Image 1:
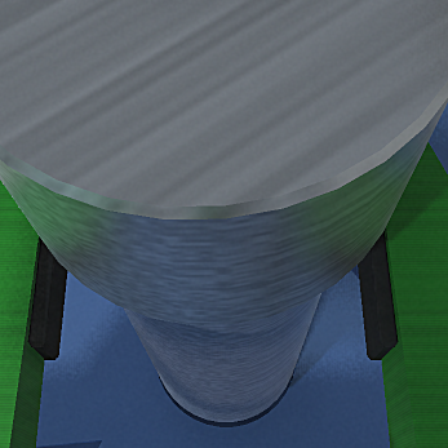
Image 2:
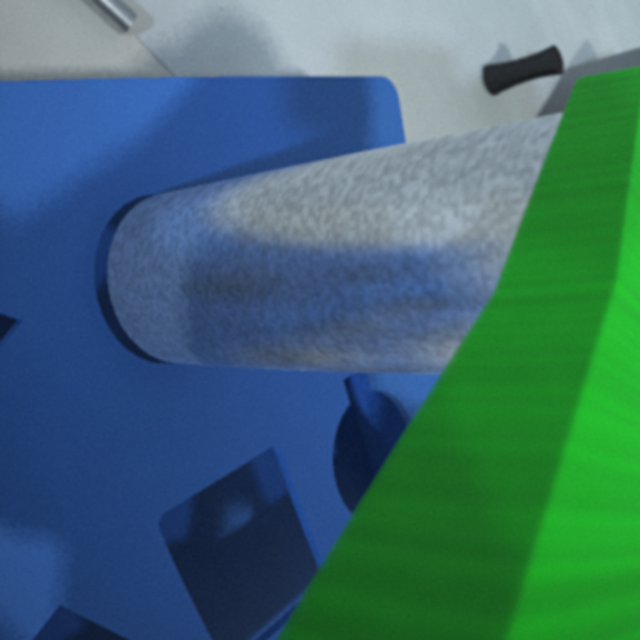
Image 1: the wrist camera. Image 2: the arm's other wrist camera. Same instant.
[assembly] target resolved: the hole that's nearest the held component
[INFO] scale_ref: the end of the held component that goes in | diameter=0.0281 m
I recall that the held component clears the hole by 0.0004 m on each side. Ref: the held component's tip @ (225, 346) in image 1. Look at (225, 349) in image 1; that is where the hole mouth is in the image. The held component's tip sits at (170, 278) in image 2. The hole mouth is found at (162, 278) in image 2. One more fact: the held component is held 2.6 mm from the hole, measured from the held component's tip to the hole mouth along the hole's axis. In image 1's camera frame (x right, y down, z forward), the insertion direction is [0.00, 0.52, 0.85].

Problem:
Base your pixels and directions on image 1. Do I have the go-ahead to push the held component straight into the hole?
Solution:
Yes. It's lined up and straight, so slide it straight in.
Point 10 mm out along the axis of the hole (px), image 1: (226, 338)
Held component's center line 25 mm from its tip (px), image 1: (223, 316)
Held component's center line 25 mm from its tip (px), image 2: (260, 272)
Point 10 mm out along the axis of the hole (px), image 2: (195, 277)
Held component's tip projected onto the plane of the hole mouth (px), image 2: (162, 278)
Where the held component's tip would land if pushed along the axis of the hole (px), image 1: (225, 349)
